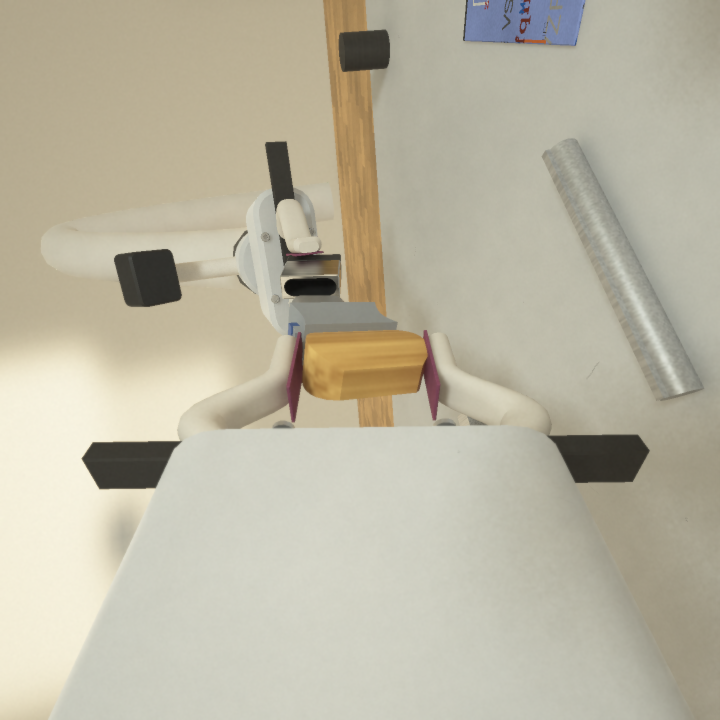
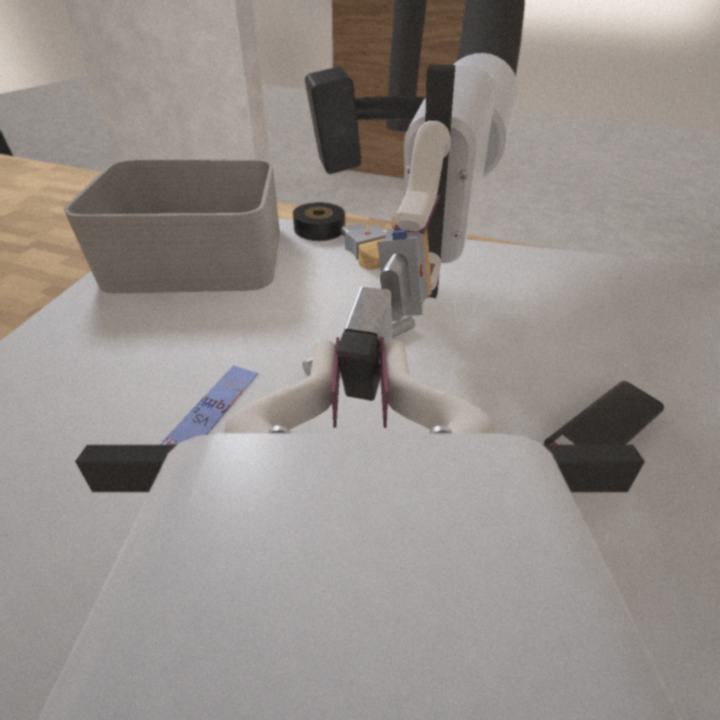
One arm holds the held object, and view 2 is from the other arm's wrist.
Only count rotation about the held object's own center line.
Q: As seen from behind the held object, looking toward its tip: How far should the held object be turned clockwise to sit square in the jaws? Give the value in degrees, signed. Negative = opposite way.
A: -9.8
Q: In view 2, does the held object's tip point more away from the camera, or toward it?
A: Toward
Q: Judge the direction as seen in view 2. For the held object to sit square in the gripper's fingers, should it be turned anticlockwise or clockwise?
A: Clockwise
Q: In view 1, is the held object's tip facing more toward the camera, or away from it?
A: Away
